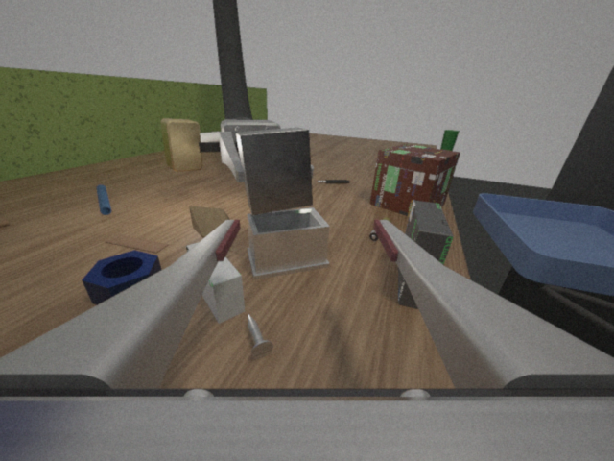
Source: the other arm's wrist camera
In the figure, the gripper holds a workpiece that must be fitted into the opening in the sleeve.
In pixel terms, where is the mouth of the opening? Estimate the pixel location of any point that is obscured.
(286, 219)
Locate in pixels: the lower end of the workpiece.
(279, 205)
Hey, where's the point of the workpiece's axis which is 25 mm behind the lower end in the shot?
(276, 174)
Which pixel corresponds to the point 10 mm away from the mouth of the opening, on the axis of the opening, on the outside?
(286, 208)
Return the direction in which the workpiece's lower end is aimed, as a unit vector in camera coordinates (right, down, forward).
[0.06, 0.90, 0.43]
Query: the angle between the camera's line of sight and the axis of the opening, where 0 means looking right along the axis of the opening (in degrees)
64.5
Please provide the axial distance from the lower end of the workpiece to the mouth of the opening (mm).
10.4
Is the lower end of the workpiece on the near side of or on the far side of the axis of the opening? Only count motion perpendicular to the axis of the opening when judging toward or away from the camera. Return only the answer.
Far side
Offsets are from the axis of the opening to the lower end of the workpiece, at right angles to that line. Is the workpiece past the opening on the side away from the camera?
Yes
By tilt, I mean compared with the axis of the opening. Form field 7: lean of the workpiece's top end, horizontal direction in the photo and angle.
Left, 5.4°
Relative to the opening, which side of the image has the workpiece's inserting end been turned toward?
Right
